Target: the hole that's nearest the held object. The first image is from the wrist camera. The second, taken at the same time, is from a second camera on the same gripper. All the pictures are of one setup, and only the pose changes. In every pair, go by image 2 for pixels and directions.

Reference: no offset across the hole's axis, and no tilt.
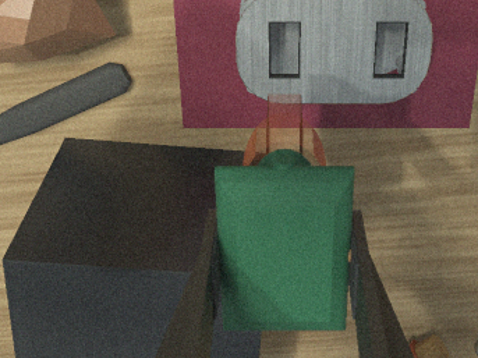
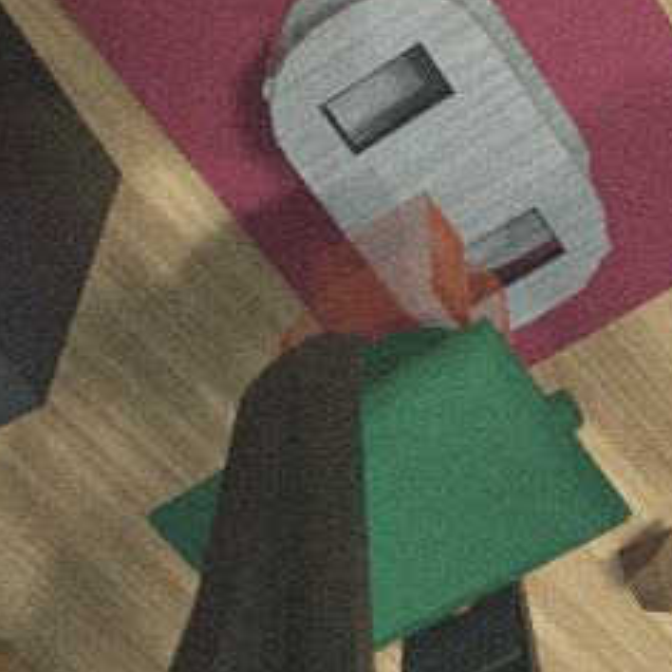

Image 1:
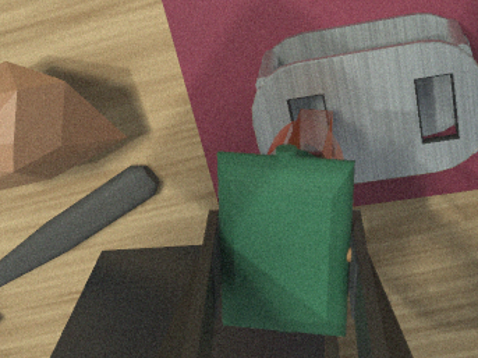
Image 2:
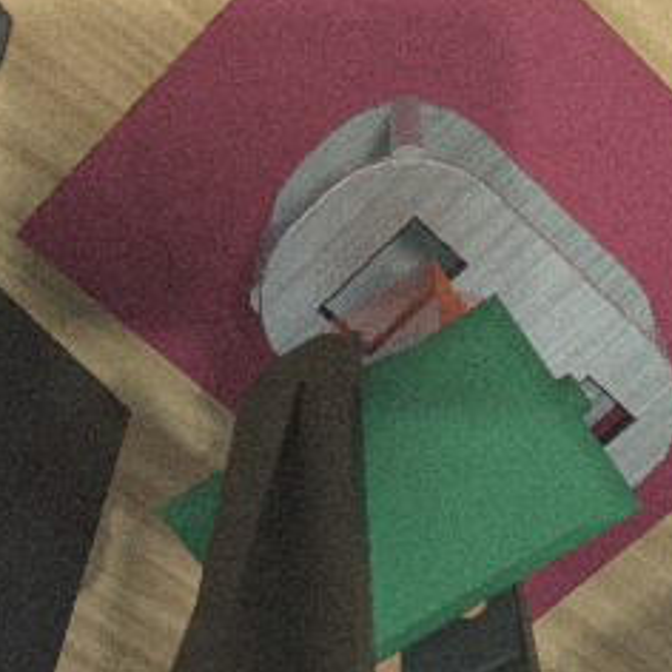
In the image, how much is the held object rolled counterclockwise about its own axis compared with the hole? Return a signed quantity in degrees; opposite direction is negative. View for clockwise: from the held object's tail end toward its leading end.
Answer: -11
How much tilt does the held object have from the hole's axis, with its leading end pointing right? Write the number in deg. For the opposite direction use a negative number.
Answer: 0

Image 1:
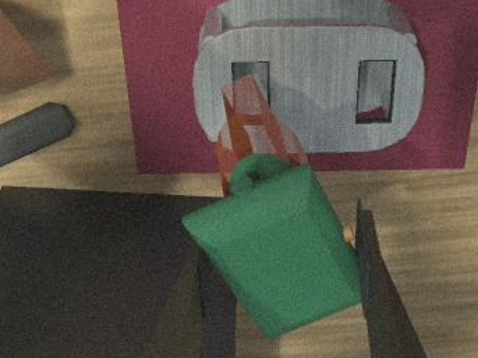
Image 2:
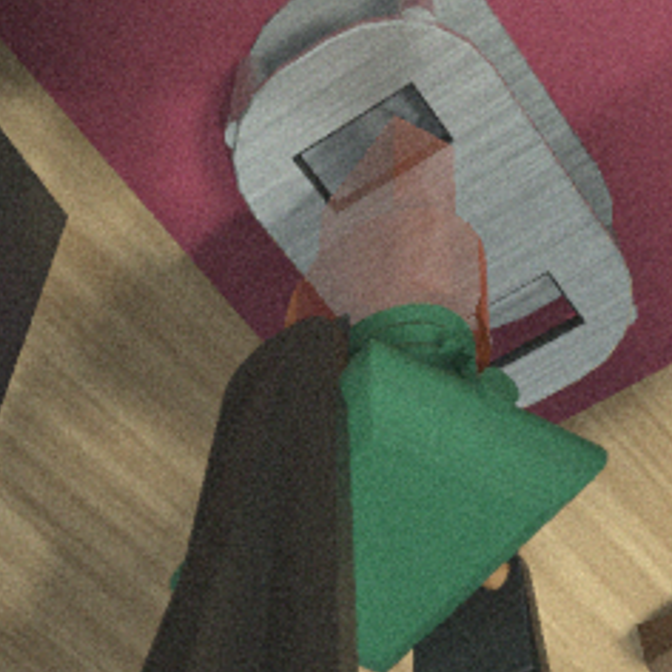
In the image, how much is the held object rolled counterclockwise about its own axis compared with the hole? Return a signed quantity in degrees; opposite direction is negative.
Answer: +24
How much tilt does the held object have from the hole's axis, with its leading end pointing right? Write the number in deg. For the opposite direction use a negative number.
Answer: +1
